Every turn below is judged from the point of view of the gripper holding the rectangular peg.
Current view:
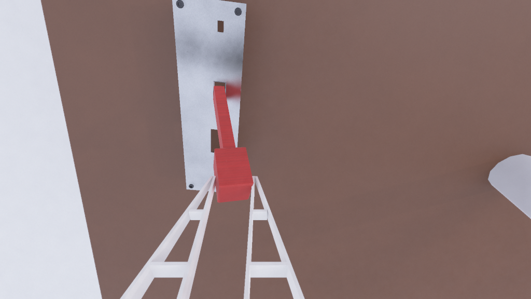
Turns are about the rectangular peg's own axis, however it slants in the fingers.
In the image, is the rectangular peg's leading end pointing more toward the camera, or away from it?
Away
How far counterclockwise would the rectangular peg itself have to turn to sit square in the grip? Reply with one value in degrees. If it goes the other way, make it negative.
11
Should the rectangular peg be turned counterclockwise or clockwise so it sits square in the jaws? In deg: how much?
Counterclockwise, 11 degrees
